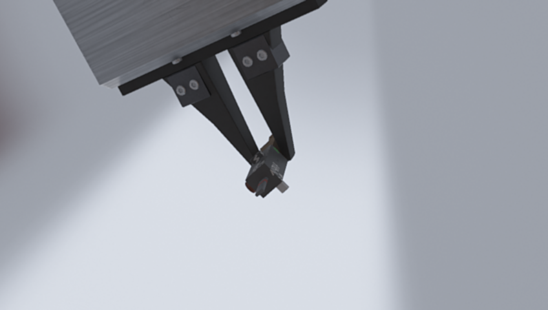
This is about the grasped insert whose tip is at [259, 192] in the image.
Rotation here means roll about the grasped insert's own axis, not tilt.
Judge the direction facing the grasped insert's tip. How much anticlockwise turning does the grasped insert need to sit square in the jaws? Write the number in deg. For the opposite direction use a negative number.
-19
